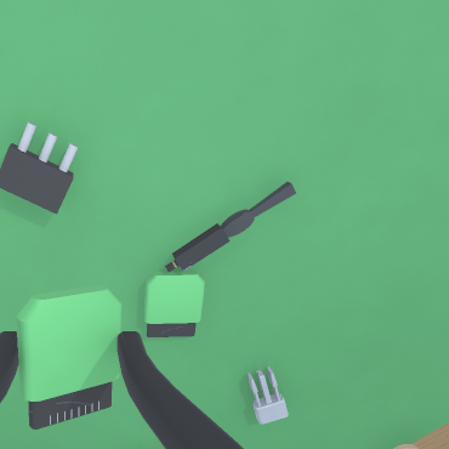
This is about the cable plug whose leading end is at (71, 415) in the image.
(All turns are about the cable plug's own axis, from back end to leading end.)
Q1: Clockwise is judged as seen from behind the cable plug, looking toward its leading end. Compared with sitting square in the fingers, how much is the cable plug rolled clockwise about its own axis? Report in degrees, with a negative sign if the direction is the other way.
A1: -29.8

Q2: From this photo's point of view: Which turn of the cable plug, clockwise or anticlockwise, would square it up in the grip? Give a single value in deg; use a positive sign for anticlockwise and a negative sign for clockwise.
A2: -29.8

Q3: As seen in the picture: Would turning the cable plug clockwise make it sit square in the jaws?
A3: yes
